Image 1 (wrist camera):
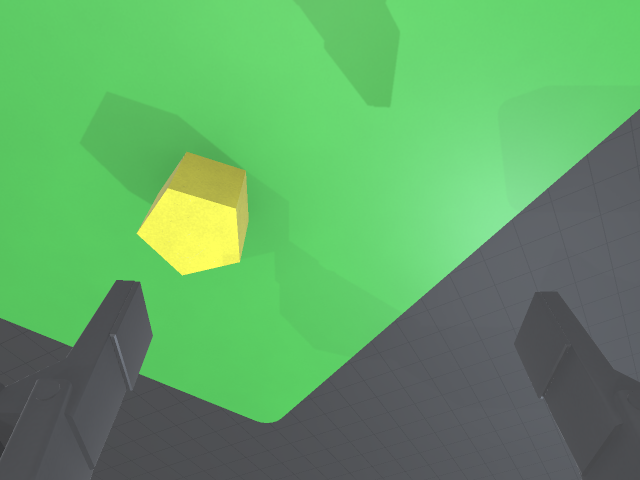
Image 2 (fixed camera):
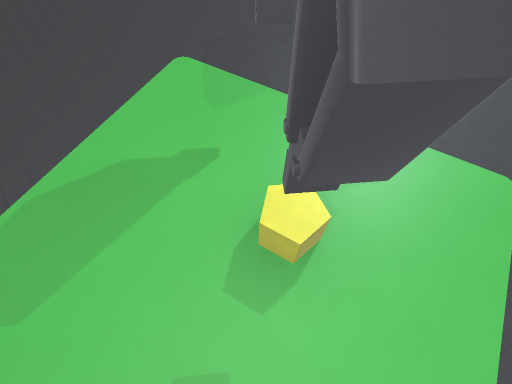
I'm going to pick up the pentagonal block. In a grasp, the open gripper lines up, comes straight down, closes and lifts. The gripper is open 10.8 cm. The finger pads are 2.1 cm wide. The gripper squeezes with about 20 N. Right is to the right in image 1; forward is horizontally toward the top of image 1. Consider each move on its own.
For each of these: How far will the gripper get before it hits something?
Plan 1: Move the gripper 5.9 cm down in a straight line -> About 3.7 cm
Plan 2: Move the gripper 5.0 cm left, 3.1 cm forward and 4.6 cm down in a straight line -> All the way
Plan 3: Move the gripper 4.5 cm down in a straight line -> About 3.7 cm
